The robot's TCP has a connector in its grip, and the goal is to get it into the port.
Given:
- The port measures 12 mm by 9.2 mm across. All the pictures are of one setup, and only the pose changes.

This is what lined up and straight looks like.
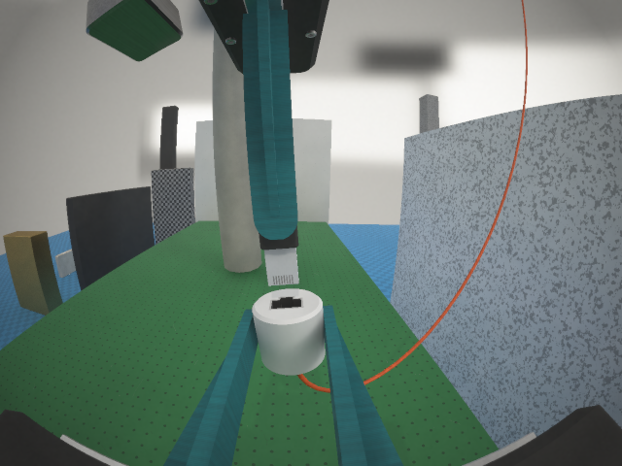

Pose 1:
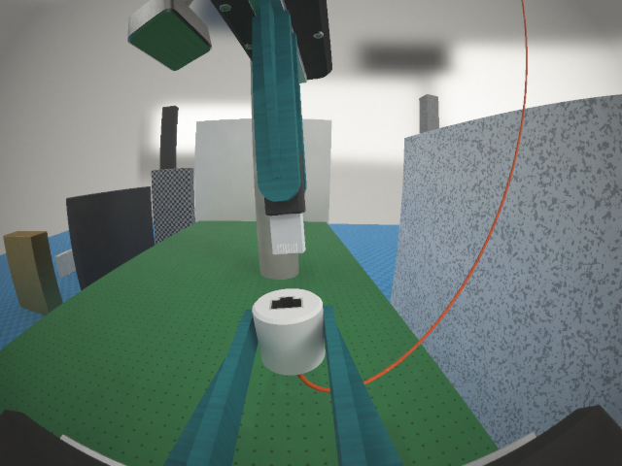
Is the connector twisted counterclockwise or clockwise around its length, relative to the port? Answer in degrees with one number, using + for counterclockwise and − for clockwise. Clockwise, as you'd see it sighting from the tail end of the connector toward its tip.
-10

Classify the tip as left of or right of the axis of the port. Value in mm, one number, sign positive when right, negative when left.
+3

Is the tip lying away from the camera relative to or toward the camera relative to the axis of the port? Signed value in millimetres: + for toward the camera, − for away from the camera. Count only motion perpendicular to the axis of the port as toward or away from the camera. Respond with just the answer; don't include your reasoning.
-2
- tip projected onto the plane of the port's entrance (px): (294, 300)

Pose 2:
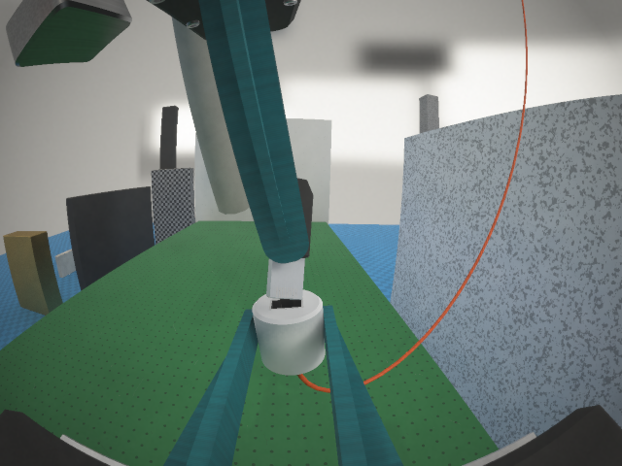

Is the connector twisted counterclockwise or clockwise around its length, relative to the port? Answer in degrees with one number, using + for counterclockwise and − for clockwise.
+17

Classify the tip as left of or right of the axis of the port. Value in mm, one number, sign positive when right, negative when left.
-1

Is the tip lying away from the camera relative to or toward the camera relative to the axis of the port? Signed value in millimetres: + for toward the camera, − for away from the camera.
+10
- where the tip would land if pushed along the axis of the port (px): (286, 316)

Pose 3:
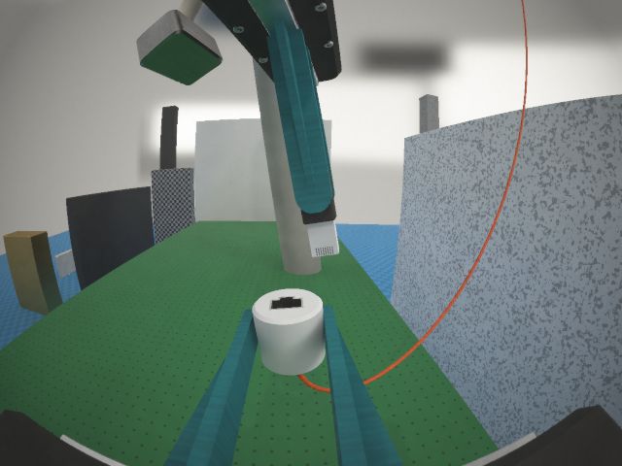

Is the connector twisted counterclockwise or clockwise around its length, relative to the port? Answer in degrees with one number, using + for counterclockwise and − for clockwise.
-12

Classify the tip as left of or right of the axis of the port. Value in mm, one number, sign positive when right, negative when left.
+18

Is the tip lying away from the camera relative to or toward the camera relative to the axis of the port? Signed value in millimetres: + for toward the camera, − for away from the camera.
-16
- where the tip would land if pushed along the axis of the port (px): (327, 284)
